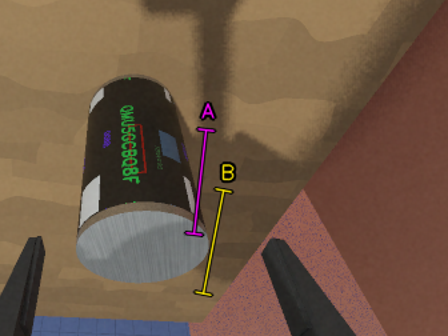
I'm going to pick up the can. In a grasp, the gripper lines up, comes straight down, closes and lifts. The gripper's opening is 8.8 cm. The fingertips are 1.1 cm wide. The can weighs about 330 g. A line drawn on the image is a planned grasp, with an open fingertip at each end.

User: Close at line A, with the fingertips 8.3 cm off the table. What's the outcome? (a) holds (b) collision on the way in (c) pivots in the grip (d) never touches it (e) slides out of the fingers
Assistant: e
